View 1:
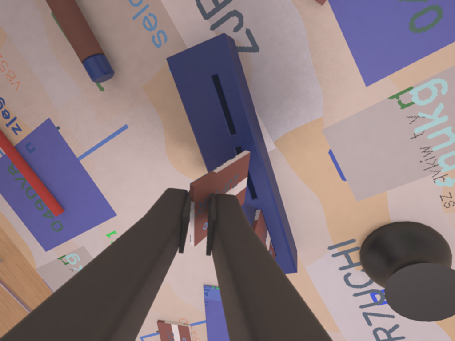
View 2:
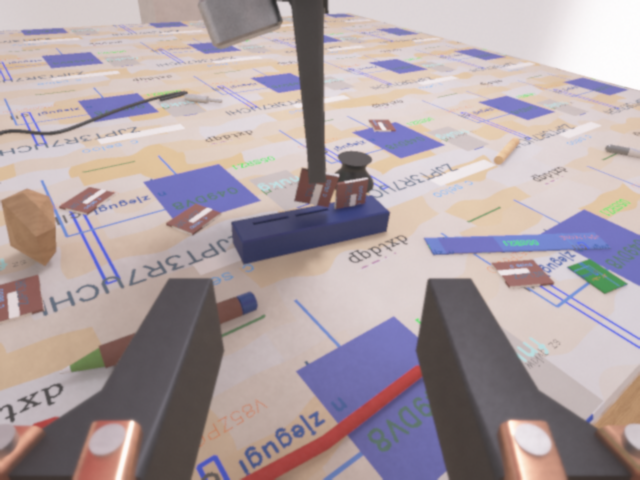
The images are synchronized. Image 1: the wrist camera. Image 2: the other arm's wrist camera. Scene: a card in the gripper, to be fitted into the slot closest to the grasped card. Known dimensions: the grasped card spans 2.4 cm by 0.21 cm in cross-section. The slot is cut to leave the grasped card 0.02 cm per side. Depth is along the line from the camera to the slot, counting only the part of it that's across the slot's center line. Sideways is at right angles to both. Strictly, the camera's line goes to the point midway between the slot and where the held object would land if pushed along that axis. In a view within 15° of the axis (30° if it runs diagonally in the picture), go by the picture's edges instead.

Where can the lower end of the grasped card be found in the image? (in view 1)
[245, 177]
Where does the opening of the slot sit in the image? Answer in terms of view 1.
[246, 173]
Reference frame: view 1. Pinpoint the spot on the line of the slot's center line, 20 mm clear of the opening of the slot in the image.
[236, 192]
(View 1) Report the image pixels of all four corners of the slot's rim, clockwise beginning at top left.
[234, 147], [240, 146], [257, 198], [251, 199]
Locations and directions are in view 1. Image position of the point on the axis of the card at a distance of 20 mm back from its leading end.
[215, 200]
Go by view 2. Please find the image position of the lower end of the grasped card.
[311, 203]
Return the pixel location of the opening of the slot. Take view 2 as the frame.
[312, 212]
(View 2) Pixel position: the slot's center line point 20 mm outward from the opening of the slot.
[313, 186]
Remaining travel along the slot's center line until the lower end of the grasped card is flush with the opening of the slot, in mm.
6.7 mm
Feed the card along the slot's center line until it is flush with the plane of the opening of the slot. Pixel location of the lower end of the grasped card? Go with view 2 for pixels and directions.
[310, 211]
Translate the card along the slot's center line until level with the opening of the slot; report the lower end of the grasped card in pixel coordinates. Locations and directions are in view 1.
[247, 172]
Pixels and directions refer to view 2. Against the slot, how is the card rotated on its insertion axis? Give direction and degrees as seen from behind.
Clockwise 27°
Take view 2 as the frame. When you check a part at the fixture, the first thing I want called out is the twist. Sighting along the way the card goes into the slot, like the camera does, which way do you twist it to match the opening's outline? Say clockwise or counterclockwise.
counterclockwise
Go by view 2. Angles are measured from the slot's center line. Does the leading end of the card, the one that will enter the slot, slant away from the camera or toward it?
away
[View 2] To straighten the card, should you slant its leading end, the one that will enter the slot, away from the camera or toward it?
toward
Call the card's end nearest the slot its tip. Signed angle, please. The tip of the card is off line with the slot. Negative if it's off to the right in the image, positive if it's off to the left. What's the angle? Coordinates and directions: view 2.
8°
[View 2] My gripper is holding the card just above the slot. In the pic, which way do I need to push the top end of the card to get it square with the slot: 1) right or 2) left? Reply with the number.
2
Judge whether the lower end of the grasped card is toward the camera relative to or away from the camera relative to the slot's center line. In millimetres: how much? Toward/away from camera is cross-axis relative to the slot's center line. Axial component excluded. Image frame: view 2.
0.6 mm away
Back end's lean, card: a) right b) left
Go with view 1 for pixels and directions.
b
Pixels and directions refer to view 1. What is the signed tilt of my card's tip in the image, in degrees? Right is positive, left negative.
17°
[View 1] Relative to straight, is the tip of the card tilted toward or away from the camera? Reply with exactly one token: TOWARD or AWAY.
TOWARD
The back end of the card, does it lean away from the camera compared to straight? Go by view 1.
Yes
